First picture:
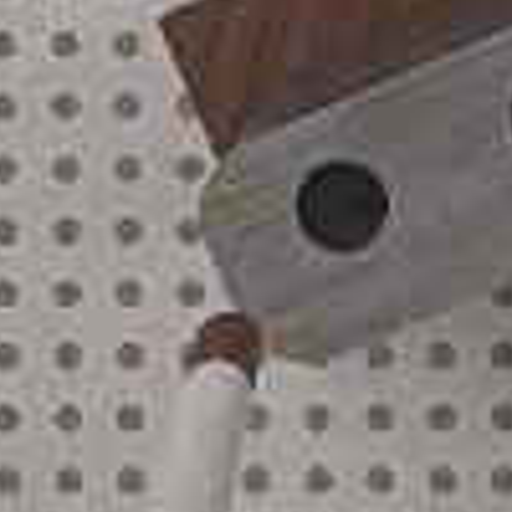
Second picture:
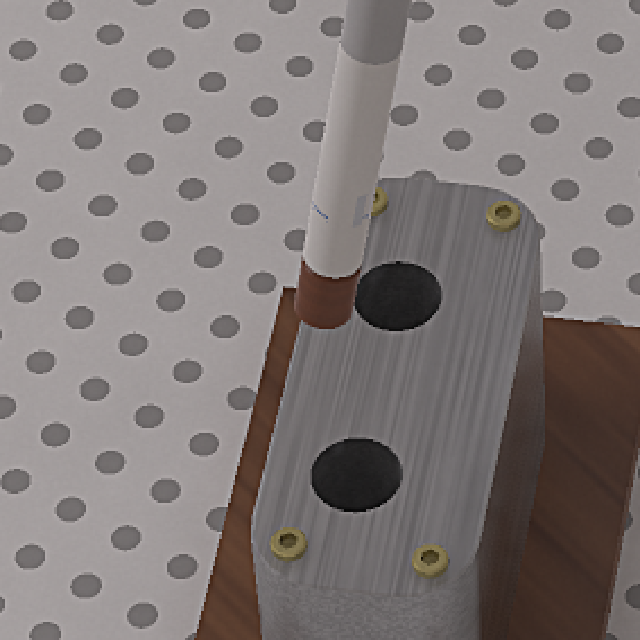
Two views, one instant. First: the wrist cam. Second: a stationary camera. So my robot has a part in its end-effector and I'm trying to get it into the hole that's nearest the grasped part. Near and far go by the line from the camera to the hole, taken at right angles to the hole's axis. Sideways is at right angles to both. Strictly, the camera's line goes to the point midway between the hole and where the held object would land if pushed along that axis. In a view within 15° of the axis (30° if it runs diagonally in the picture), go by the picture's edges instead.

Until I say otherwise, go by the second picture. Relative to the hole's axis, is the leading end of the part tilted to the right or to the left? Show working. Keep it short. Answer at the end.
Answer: Leading end at [322, 312]
50 mm back along its center line: [376, 14]
If it were straight, that would be at [298, 34]
The difference has a component of 79.7 px to the right
At about 9.0 px/mm, that's 79.7 / 9.0 = 8.9 mm
Its rear end leans asin(8.9 / 50) = 10° that way, so its leading end points to the left
Answer: left

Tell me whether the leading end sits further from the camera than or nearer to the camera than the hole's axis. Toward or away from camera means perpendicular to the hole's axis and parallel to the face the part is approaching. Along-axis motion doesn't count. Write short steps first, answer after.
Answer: The second picture: leading end at [322, 312], hole at [356, 474]
The first picture: leading end at [229, 338], hole at [342, 206]
Let g be the gap along the axis, d the offset away from the second picture's camera, and s the offset to the right in the second picture
s ≈ -2.5 mm
In the second picture it looks 19.6 mm out along the axis: 0.59 g + 0.8 d = 19.6
In the first picture it looks 16.2 mm out along the axis: 0.41 g - 0.84 d + 0.34 s = 16.2
Solving: g = 36.6 mm, d = -2.5 mm
Answer: nearer

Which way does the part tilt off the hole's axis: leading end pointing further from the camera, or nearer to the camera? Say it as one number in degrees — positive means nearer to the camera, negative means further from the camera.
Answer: 3

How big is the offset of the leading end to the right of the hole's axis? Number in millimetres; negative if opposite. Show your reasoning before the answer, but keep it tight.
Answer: Leading end at [322, 312], hole at [356, 474]
Gap along the axis ≈ 36.4 mm
Pushed straight in, it lands at [337, 492]
Its miss has a component of 20.2 px to the left
Scale that way ≈ 7.98 px/mm
Offset = 20.2 / 7.98 = 2.5 mm
Answer: -2.5

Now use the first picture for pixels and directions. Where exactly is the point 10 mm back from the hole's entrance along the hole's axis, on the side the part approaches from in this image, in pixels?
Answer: [322, 239]

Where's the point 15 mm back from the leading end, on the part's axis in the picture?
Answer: [208, 425]

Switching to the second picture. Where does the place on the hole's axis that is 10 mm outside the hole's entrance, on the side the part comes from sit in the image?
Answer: [352, 427]

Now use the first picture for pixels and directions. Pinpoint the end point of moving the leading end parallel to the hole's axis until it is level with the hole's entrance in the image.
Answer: [314, 202]
